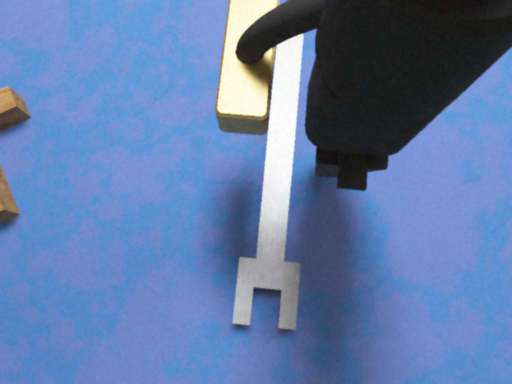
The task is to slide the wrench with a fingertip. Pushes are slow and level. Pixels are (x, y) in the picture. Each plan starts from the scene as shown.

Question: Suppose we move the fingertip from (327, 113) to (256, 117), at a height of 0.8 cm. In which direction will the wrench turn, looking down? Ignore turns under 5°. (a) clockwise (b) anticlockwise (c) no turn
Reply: b

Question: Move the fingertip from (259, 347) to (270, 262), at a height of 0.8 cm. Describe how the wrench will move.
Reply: It slides along with almost no turn.
